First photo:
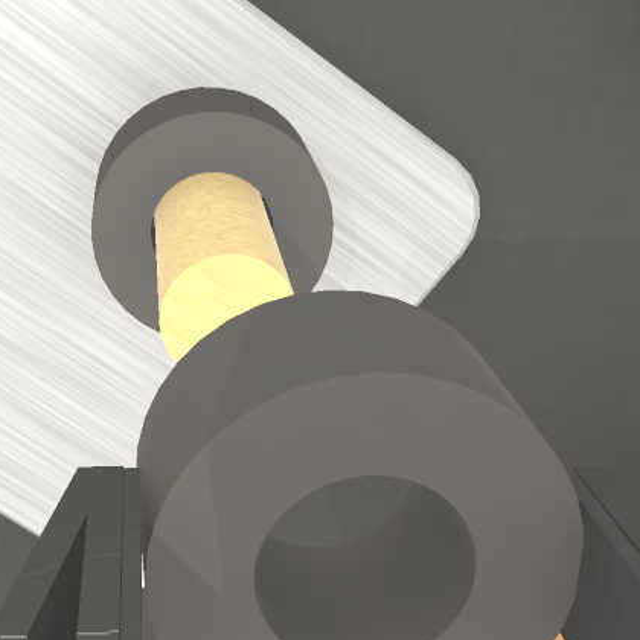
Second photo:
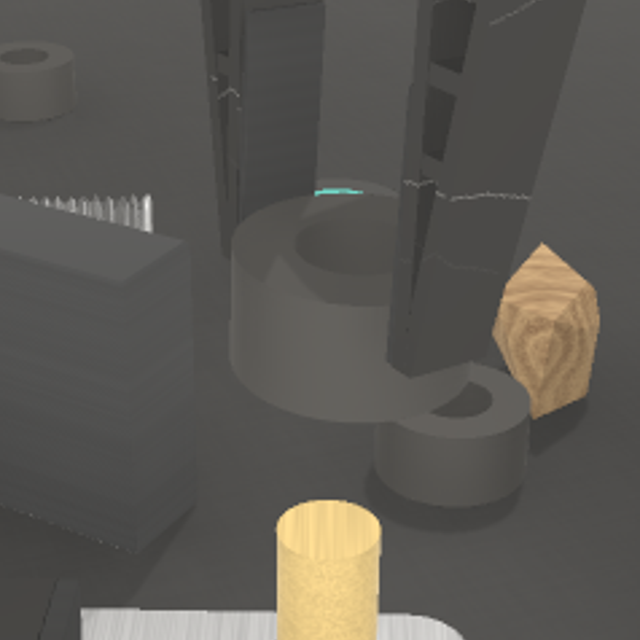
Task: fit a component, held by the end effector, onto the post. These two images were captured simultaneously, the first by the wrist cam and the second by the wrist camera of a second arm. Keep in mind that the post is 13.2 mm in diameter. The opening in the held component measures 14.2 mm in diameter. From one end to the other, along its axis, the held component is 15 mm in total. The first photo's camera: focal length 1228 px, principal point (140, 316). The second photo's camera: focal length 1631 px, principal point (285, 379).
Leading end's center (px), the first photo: (323, 465)
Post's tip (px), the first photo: (228, 320)
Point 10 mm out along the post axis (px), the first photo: (236, 362)
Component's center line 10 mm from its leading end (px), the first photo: (350, 536)
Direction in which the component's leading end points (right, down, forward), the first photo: [-0.04, -0.36, 0.93]
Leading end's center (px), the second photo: (350, 359)
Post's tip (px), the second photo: (328, 528)
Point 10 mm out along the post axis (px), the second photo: (329, 461)
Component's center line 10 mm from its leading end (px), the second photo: (355, 282)
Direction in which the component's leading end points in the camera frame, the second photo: [-0.03, 0.86, 0.52]
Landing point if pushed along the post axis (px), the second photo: (346, 550)
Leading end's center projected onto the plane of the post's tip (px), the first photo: (282, 328)
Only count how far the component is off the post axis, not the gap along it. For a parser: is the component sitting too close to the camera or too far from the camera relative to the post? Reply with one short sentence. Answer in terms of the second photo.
It is too close to the camera.
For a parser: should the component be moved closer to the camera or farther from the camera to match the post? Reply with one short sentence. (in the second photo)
It should be moved farther from the camera.
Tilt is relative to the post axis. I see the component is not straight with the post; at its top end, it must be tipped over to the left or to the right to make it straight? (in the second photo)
It must be tipped to the left.
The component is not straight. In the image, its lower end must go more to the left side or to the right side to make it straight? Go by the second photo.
right
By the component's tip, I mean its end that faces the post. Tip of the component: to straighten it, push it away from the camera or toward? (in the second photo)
Toward
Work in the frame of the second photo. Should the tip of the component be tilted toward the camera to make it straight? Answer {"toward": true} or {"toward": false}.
{"toward": true}
